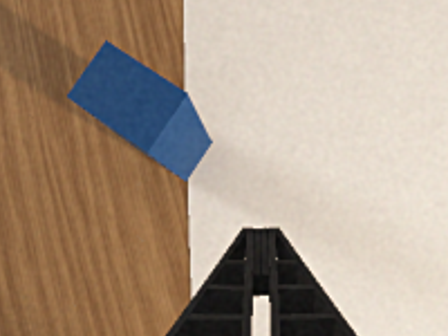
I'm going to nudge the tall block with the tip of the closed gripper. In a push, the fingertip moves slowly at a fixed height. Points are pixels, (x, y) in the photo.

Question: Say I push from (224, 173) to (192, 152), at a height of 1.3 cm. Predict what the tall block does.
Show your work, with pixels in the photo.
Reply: In the photo, it goes mostly left.
The center of mass is at (152, 124). Projected to the push's height, it's at (167, 140).
The push's line passes through the center of mass.
Pushing left, through the center of mass, slides it with almost no turn.
Answer: It slides along with almost no turn.
